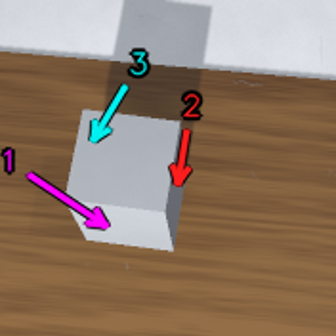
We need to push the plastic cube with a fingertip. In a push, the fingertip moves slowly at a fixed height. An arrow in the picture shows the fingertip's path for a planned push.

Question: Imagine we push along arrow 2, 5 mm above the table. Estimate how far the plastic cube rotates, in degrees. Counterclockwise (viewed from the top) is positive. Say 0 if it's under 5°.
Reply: -24
